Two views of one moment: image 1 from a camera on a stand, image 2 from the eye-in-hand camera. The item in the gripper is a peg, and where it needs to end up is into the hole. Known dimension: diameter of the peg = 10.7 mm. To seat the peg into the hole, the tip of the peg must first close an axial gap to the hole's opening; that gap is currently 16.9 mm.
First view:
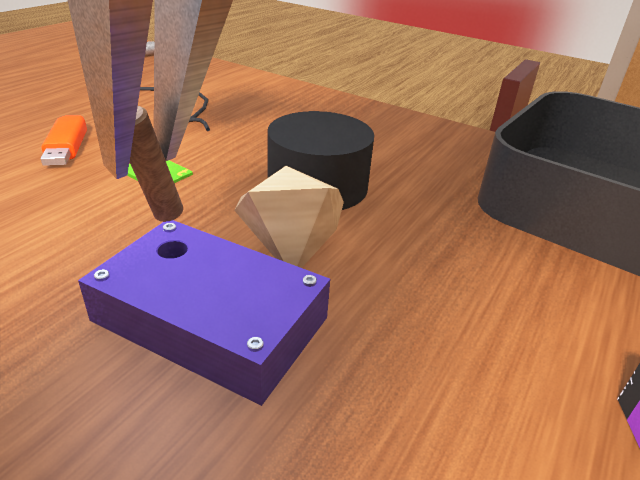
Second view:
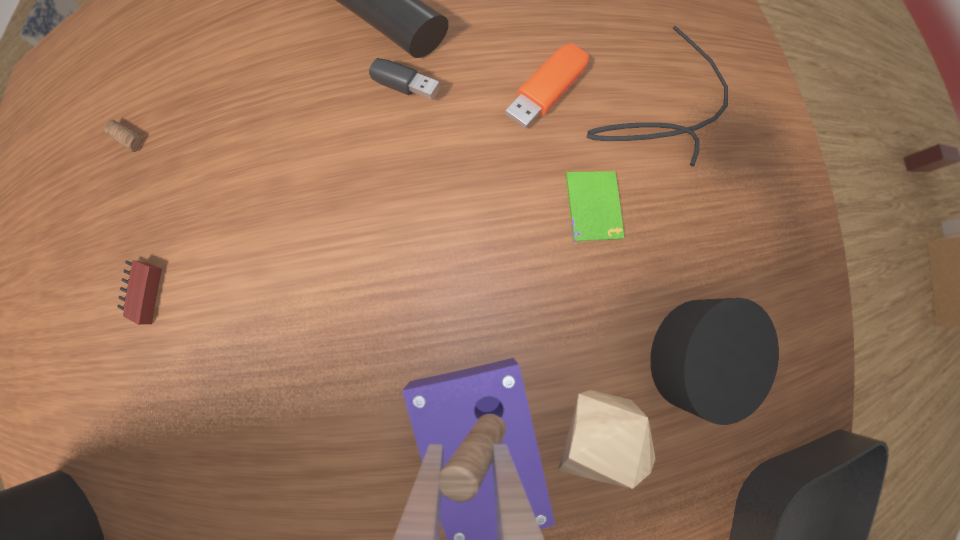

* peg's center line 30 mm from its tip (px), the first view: [141, 146]
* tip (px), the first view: [169, 212]
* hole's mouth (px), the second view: [489, 410]
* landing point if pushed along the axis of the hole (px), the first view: [174, 250]
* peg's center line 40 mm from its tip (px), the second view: [458, 482]
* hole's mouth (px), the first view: [172, 249]
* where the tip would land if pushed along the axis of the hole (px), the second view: [488, 414]
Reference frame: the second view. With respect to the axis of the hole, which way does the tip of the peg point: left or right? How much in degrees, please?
right, 15.3°
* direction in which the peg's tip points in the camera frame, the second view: [0.23, 0.02, 0.97]
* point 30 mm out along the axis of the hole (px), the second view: [493, 435]
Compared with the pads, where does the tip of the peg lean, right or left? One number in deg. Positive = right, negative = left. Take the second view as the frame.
15.1
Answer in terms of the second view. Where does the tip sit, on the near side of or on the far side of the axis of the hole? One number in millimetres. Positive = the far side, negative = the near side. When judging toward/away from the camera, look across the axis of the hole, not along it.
1
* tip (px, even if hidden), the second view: [491, 427]
